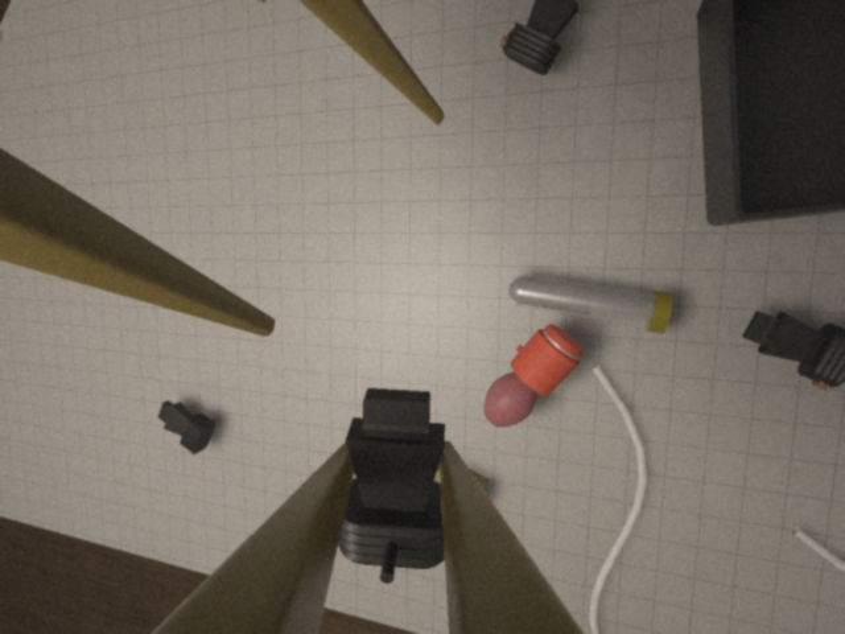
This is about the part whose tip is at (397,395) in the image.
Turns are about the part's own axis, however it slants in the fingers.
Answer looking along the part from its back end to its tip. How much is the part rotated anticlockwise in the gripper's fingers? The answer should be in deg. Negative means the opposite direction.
4
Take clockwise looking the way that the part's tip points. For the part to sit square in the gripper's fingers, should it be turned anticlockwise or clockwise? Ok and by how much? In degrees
4 deg clockwise
